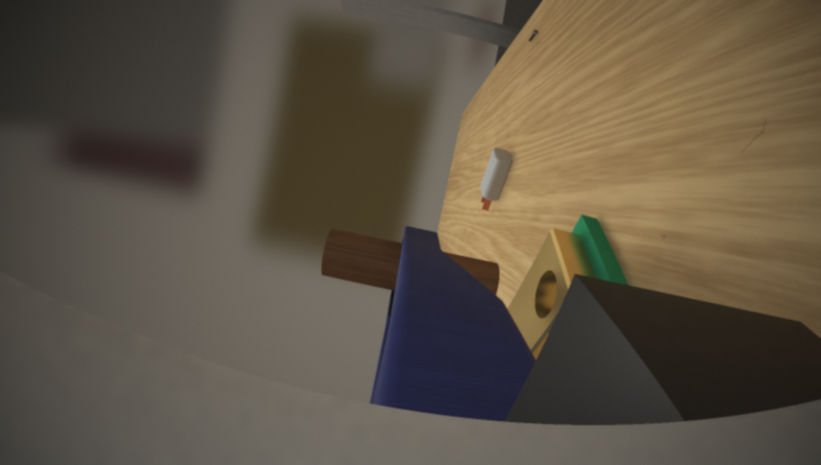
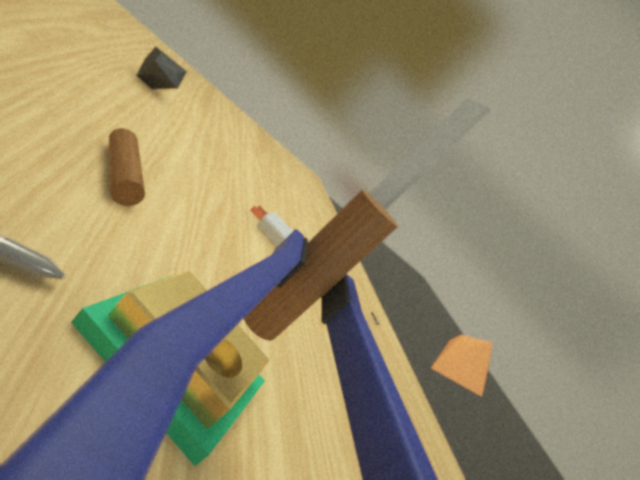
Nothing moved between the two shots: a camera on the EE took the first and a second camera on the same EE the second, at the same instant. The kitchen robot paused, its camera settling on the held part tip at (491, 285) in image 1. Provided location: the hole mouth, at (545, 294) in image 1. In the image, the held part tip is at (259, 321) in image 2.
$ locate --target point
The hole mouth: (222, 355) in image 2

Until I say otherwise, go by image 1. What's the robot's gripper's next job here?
Move the held part 1 mm away from the viewer. Then slide it straight in.
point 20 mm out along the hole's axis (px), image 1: (499, 285)
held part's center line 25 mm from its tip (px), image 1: (428, 273)
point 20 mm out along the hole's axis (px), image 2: (254, 325)
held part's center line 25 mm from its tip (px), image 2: (303, 279)
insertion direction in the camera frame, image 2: [-0.69, 0.67, 0.27]
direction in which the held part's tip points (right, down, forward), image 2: [-0.69, 0.67, 0.26]
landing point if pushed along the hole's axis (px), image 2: (222, 357)
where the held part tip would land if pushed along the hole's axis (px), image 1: (545, 295)
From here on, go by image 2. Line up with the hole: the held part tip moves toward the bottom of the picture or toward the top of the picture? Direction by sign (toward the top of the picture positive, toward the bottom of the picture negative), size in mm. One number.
0
